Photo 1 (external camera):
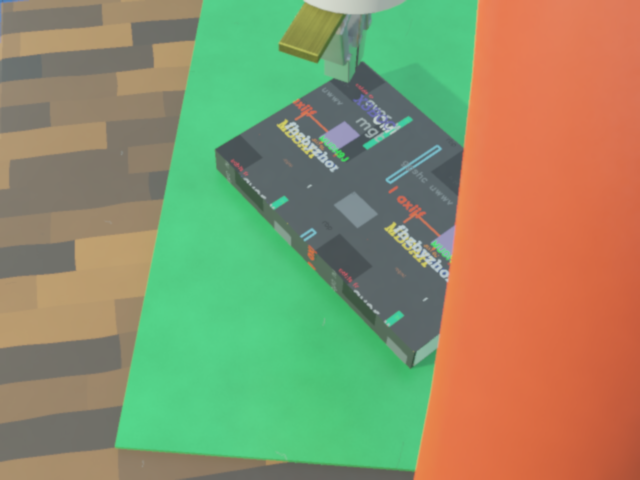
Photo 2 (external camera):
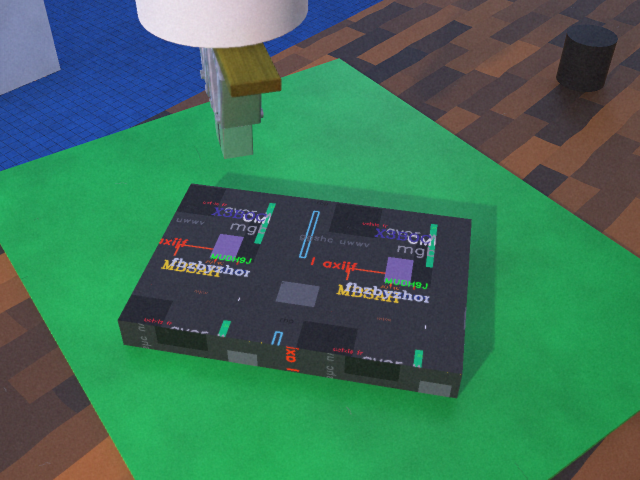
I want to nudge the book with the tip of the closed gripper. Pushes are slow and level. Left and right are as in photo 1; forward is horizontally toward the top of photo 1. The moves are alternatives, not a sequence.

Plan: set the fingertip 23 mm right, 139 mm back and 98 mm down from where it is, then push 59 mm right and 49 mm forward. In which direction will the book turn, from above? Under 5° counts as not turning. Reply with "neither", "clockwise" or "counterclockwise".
counterclockwise

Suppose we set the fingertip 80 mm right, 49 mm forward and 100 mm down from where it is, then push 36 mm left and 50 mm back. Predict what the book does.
It slides along with almost no turn.

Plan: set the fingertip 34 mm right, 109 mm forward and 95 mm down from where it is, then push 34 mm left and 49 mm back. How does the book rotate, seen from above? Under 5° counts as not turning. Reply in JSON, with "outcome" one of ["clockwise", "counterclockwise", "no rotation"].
{"outcome": "counterclockwise"}

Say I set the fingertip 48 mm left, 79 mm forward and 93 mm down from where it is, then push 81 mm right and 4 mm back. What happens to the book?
It slides, and turns clockwise by about 20° (seen from above).

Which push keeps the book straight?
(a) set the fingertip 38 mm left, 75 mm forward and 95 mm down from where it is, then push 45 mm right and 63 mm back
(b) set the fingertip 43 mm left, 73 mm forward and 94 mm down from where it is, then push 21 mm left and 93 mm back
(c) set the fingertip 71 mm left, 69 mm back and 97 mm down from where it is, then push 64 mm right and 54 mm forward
(a)

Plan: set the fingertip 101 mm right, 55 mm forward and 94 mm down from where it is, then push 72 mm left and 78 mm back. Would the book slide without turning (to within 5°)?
Yes

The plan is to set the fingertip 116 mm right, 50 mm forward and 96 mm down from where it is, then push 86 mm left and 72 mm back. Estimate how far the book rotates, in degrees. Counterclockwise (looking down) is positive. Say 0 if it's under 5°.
0

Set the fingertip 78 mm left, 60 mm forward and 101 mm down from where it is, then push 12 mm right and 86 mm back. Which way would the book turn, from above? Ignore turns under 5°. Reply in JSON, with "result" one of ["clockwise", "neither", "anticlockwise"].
{"result": "anticlockwise"}

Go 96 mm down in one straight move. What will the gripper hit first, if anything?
The book
